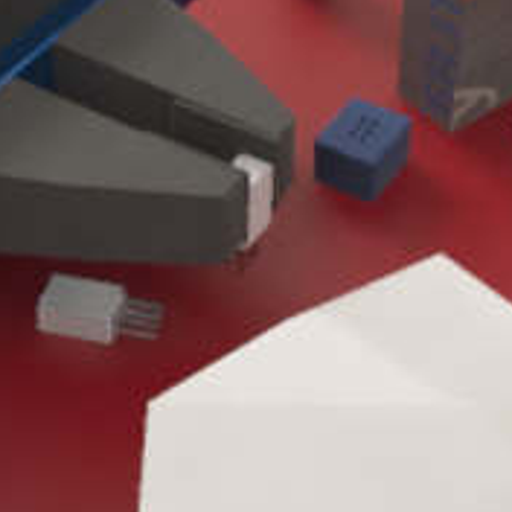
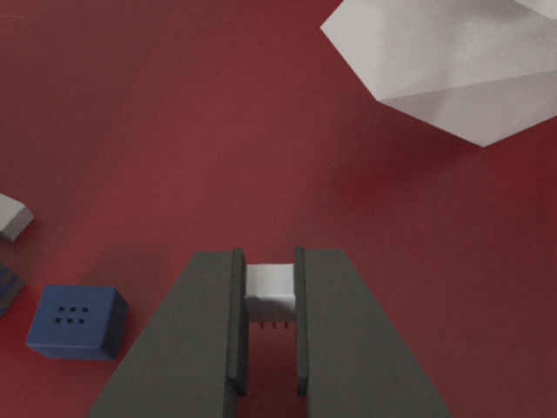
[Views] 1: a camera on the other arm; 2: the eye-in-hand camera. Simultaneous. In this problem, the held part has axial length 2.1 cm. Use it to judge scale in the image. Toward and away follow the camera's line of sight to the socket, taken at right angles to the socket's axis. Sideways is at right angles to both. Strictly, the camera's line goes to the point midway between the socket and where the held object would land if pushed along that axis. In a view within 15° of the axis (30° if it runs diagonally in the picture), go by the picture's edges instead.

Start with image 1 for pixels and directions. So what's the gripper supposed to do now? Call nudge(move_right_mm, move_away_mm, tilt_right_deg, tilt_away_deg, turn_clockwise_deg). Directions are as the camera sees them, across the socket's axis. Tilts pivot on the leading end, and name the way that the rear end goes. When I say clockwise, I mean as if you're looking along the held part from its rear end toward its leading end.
nudge(22.3, 37.5, -2, -2, 2)
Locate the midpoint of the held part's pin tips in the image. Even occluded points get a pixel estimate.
(243, 262)
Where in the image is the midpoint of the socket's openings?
(363, 128)
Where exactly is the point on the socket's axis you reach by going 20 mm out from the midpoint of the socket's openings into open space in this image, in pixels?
(366, 47)
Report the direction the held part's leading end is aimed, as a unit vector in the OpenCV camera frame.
[-0.06, 0.70, 0.71]
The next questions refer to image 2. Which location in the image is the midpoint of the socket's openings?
(71, 314)
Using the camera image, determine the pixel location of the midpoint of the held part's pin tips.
(274, 320)
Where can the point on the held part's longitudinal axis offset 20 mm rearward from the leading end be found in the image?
(270, 283)
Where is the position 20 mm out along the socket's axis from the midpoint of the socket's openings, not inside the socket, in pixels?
(27, 276)
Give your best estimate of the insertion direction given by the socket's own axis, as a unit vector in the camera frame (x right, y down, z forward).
[-0.01, 0.54, 0.84]
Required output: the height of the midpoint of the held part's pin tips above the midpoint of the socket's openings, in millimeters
0.3 mm
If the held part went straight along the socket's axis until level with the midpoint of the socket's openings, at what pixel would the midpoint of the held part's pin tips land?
(274, 321)
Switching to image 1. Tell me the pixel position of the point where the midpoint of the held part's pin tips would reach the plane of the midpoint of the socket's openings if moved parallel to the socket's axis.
(243, 264)
